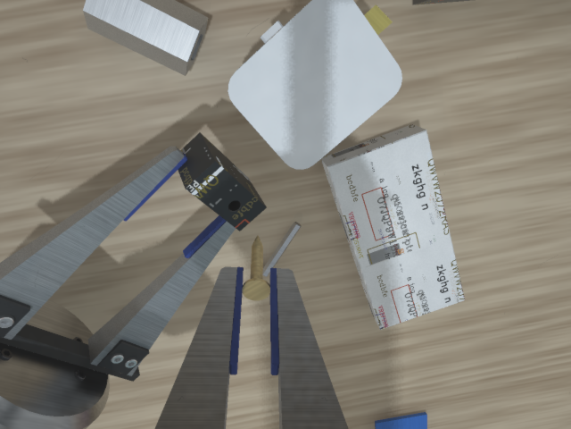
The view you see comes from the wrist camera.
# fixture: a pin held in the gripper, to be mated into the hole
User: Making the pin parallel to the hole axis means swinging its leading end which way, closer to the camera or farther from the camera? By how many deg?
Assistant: Closer, 9°
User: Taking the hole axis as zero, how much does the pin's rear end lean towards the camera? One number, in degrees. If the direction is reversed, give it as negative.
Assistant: +9
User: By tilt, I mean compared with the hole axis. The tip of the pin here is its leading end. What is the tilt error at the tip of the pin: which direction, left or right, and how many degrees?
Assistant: Right, 18°
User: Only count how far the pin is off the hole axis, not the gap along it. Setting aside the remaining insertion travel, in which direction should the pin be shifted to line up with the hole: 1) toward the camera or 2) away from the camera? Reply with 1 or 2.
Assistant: 2
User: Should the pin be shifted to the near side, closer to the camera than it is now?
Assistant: No
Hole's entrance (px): x=234, y=206
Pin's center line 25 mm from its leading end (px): x=256, y=285
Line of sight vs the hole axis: 38°
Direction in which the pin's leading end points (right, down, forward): [-0.04, -0.58, 0.82]
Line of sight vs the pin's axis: 38°
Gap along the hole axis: 23.3 mm
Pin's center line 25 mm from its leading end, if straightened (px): x=283, y=283
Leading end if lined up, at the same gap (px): x=253, y=241
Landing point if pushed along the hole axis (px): x=238, y=201
